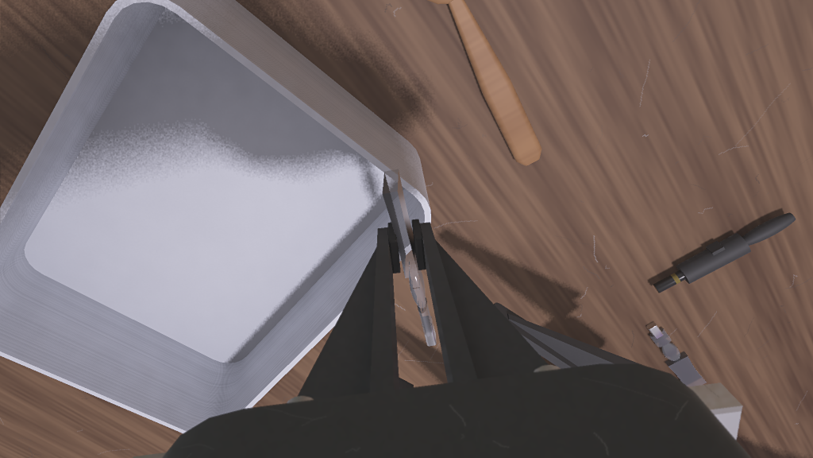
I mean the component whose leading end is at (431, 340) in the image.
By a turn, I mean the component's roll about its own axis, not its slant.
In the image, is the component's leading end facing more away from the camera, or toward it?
Away
